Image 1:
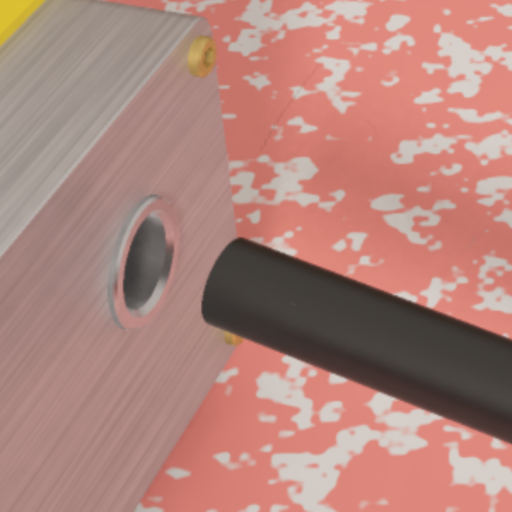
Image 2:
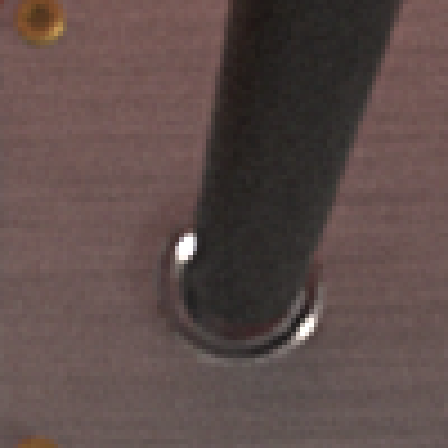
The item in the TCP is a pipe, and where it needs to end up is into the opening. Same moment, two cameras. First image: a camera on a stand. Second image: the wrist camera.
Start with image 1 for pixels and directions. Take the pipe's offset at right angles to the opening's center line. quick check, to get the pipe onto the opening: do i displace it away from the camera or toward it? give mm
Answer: away from the camera, 2 mm
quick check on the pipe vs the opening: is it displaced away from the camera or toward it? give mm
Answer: toward the camera, 2 mm
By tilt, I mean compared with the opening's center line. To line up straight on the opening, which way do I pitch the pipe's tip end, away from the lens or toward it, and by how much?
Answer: Toward the lens, 2°
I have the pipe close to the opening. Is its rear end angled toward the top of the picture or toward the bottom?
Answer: Bottom
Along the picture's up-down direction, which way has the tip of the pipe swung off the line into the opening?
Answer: Upward
